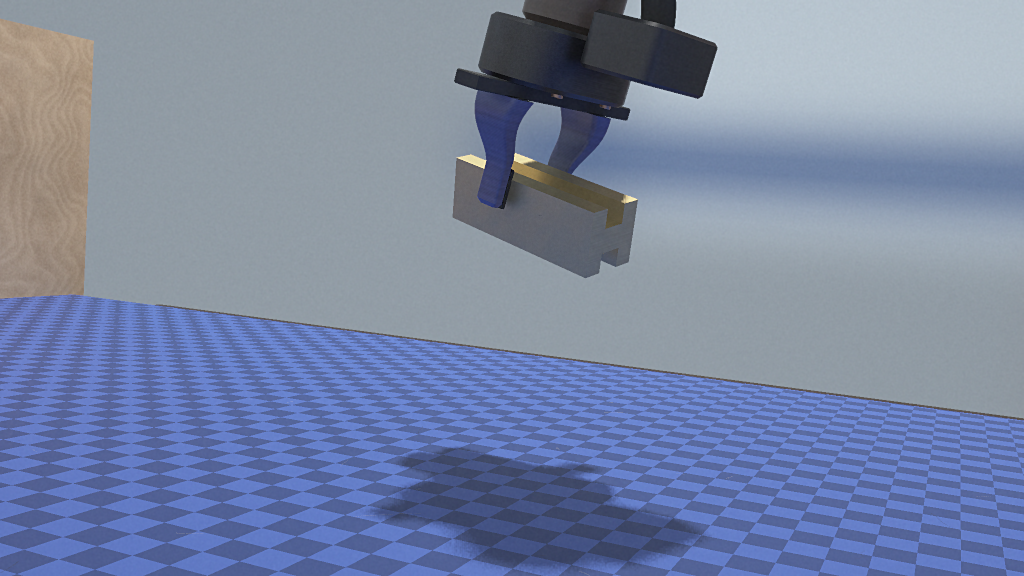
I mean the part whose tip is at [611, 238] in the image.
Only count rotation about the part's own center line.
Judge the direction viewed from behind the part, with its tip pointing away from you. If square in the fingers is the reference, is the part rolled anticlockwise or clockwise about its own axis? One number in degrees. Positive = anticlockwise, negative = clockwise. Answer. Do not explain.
-15
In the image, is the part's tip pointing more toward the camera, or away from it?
toward
